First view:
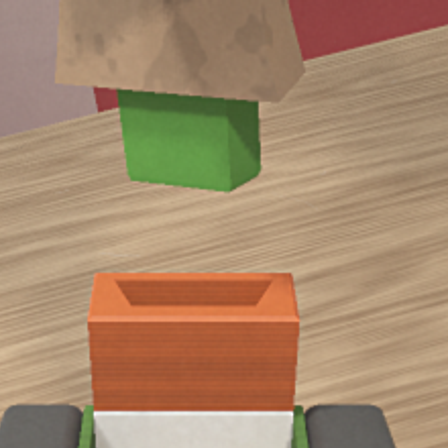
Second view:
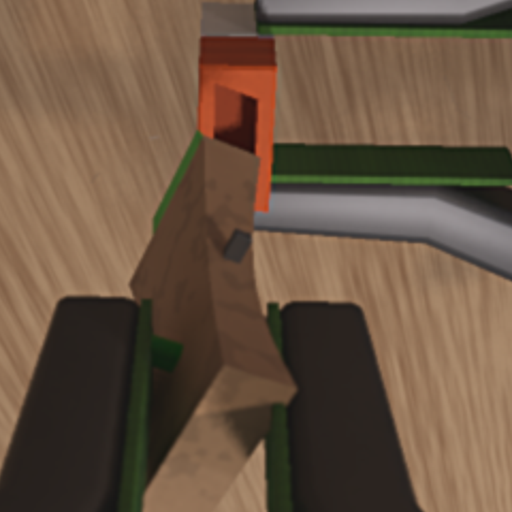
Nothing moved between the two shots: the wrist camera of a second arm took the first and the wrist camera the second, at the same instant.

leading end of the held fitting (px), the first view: [187, 177]
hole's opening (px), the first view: [193, 293]
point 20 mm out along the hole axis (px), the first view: [193, 82]
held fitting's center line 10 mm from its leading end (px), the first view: [177, 72]
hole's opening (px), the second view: [235, 142]
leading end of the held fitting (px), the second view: [189, 179]
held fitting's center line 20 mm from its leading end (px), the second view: [195, 277]
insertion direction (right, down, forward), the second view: [0.02, -0.61, 0.79]
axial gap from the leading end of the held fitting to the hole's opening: 0.0093 m
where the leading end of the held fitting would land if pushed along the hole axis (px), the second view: [191, 146]
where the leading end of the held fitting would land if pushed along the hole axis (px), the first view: [187, 267]
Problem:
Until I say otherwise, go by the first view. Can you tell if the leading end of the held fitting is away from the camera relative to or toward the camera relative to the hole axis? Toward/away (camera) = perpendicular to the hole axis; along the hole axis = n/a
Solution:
away
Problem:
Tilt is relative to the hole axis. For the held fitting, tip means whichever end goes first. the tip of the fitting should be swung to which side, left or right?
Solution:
left
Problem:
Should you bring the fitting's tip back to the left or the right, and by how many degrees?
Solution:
The left, 5°
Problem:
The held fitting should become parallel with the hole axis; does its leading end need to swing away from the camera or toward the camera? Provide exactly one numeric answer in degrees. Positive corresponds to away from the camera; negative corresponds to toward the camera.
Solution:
-4
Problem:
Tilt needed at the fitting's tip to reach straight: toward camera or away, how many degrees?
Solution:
Toward, 4°
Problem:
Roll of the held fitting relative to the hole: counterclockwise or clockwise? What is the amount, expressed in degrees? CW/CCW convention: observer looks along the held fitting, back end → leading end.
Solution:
clockwise, 24°
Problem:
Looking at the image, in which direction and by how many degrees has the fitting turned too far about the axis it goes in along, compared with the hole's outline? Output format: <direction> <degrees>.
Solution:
clockwise 24
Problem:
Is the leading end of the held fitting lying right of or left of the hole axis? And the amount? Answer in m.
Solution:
left, 0.0006 m
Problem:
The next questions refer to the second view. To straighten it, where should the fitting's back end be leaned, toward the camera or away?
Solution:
It should be leaned toward the camera.
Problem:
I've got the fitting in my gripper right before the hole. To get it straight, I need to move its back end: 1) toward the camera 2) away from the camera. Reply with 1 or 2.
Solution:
1
